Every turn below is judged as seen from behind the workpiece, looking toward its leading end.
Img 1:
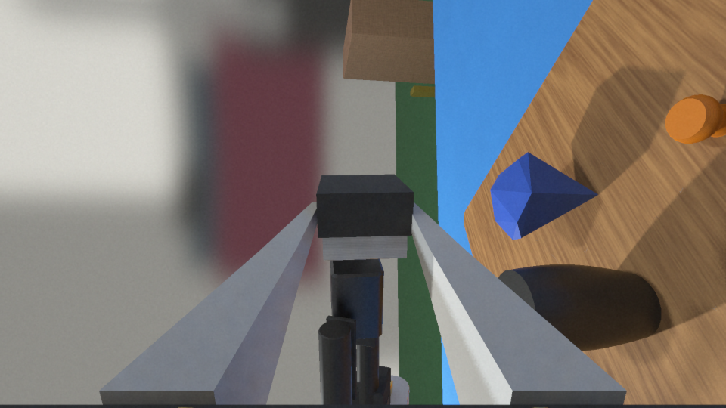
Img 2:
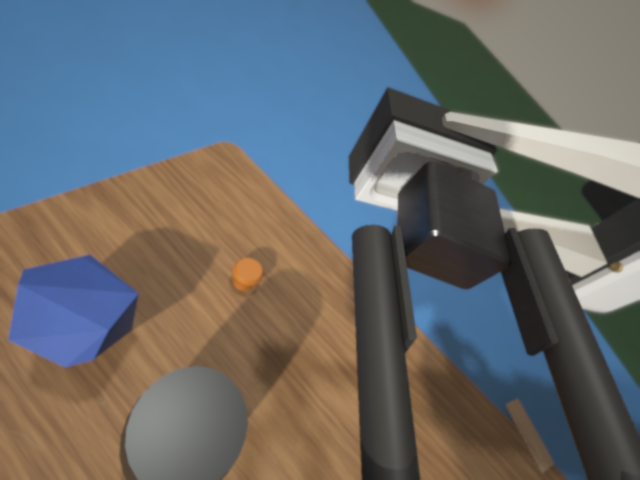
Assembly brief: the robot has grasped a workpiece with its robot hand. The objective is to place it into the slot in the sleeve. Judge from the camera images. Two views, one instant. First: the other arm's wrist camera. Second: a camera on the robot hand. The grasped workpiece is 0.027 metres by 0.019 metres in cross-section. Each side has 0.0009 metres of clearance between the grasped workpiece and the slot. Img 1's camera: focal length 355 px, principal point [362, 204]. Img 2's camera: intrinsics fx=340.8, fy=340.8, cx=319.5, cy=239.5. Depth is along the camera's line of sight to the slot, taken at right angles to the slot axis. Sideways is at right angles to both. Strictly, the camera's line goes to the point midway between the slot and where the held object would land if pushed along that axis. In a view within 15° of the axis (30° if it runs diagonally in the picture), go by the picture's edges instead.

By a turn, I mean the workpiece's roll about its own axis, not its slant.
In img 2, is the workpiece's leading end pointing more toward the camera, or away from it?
away

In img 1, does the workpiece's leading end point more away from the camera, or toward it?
toward

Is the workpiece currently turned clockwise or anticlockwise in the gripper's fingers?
clockwise
